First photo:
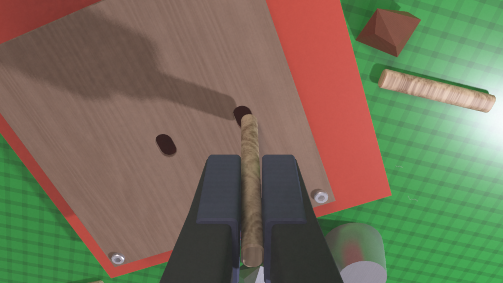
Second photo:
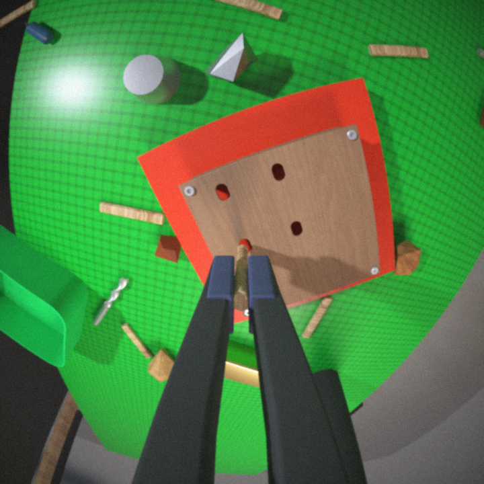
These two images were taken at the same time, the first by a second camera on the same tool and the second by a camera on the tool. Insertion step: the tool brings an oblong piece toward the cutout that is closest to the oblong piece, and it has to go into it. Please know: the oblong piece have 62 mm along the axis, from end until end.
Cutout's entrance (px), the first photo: (243, 118)
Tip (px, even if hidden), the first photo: (249, 124)
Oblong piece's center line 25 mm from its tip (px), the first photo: (250, 166)
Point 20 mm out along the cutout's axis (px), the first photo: (243, 141)
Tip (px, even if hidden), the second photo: (242, 251)
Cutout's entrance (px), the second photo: (245, 246)
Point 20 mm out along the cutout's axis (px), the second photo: (246, 262)
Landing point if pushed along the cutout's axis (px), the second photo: (242, 246)
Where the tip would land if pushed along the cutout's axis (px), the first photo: (249, 117)
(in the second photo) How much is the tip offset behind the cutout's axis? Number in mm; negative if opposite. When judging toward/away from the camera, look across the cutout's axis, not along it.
0.5
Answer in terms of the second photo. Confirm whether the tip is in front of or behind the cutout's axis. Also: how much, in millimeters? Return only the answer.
0.5 mm behind
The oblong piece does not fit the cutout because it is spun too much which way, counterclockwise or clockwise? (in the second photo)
clockwise
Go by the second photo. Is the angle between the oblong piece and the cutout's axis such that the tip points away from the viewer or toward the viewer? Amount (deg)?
10° away
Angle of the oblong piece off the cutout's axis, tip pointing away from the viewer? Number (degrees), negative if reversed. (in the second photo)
10
